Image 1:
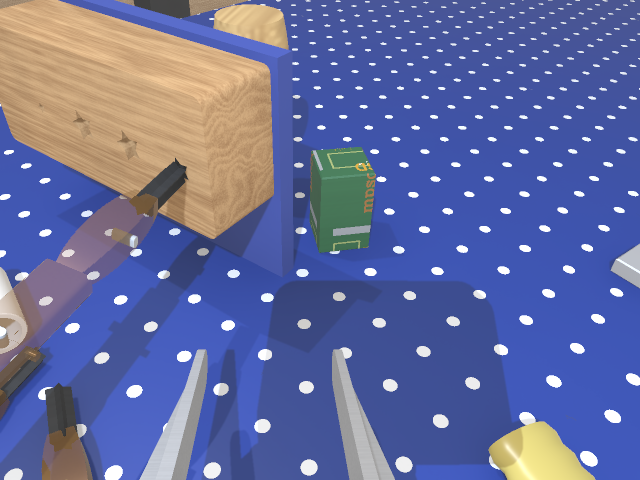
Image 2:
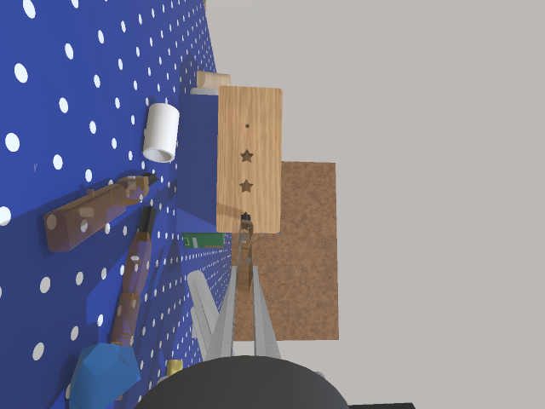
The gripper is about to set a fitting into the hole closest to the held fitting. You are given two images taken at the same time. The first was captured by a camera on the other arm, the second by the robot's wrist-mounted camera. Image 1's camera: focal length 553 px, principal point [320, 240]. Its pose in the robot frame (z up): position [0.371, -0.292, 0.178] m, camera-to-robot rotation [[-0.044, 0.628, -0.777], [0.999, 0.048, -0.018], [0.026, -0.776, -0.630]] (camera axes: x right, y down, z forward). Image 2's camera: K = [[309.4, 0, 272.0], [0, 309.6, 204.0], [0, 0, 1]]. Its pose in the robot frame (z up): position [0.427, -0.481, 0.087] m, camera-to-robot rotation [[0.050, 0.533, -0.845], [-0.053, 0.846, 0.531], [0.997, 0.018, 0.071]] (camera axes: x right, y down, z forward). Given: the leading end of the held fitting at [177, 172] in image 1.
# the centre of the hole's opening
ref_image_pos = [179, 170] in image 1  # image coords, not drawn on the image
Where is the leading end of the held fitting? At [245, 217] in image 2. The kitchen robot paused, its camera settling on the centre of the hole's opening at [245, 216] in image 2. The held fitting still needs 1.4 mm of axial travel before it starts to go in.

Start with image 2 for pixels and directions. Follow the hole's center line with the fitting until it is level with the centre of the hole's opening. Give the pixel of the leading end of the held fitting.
[245, 216]
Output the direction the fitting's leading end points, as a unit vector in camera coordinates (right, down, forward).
[-0.08, -0.29, 0.96]
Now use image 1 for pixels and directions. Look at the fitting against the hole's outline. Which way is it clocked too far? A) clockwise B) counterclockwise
A
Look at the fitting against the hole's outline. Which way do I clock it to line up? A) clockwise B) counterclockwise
B
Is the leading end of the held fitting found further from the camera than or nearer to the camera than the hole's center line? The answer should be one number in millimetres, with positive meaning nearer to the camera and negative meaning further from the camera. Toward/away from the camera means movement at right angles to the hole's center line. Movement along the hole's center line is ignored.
0.1
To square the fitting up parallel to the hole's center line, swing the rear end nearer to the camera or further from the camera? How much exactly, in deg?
further, 13.7°
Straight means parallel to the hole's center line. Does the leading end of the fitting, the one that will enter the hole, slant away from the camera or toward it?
away
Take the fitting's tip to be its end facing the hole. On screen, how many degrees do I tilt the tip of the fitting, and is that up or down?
9.4°, down
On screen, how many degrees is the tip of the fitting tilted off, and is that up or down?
9.4°, up
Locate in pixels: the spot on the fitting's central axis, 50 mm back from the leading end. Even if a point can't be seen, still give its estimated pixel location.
[75, 269]
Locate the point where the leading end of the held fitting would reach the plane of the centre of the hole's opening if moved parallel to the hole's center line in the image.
[180, 170]
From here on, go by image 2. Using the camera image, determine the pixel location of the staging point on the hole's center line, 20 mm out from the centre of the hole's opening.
[245, 217]
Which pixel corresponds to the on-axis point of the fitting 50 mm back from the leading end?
[245, 242]
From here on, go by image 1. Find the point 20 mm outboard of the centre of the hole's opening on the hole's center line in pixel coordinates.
[130, 198]
